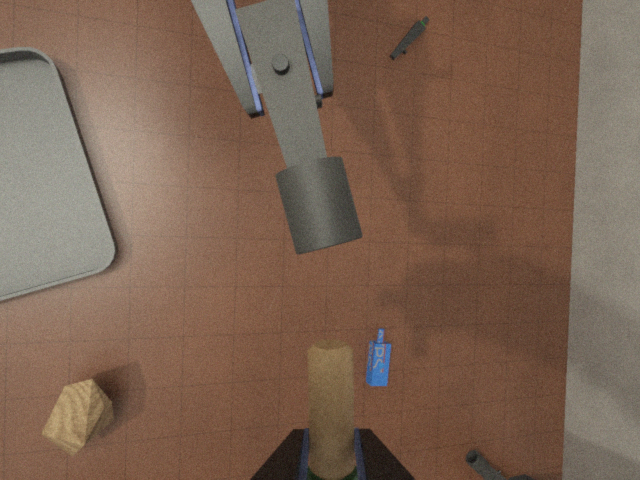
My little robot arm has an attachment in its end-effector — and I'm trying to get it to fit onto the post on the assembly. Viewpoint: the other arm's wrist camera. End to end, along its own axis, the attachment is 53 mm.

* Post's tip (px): [330, 344]
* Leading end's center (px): [329, 246]
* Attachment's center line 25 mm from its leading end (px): [301, 140]
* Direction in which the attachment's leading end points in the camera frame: [0.26, 0.97, 0.01]
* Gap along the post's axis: 25 mm
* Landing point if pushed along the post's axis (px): [331, 353]

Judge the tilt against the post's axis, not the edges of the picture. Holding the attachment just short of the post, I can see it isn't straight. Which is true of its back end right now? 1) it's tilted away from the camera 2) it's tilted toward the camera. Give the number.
1

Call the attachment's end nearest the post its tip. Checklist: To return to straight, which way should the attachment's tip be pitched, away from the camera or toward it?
The tip should be pitched 2.4° away from the camera.

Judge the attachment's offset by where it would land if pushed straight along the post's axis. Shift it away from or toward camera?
Away

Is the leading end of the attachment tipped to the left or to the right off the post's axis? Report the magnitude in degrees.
14.1 degrees right

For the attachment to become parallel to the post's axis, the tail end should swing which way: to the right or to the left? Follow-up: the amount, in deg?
14.1 degrees right
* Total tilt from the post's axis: 14.3 degrees
